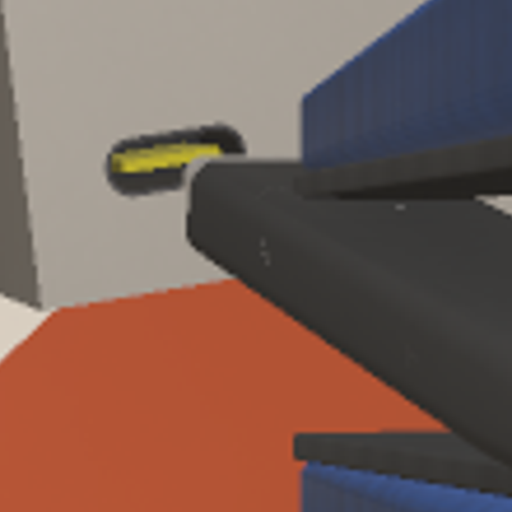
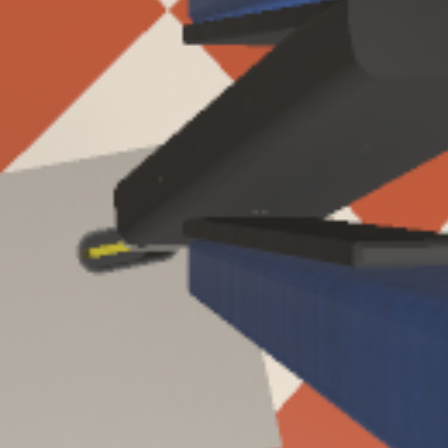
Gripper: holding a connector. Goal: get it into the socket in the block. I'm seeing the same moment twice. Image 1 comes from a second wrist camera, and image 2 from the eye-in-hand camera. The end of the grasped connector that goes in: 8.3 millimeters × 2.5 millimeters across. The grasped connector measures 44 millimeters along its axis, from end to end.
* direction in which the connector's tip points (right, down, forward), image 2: [-0.17, 0.30, 0.94]
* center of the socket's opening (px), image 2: (129, 245)
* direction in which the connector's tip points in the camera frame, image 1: [-0.25, -0.30, 0.92]
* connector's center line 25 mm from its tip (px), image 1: (461, 299)
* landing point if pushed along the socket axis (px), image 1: (183, 168)
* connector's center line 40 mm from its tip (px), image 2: (419, 62)
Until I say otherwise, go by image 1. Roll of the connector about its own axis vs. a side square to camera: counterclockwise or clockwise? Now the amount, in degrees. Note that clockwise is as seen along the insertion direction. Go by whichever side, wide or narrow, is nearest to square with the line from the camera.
counterclockwise, 26°
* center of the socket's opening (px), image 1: (176, 160)
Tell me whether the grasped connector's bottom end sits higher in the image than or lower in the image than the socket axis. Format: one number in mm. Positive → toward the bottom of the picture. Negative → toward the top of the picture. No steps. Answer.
+0.4
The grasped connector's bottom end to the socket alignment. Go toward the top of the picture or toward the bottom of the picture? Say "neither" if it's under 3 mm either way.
neither
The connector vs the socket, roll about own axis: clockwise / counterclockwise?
clockwise
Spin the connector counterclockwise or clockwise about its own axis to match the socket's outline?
counterclockwise
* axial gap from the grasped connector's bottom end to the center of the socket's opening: 10.3 mm
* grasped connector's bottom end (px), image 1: (247, 176)
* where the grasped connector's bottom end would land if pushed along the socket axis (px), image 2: (123, 240)
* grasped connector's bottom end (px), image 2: (168, 234)
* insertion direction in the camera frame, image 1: [-0.23, -0.12, 0.97]
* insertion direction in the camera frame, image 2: [-0.20, 0.12, 0.97]
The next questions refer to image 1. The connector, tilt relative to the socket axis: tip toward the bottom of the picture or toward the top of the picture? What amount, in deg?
up, 10°
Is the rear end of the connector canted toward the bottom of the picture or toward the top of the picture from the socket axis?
down
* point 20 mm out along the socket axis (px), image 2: (225, 234)
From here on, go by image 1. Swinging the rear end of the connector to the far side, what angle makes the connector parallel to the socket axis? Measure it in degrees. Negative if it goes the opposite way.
-3
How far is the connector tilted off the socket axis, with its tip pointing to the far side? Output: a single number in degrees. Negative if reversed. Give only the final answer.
-3
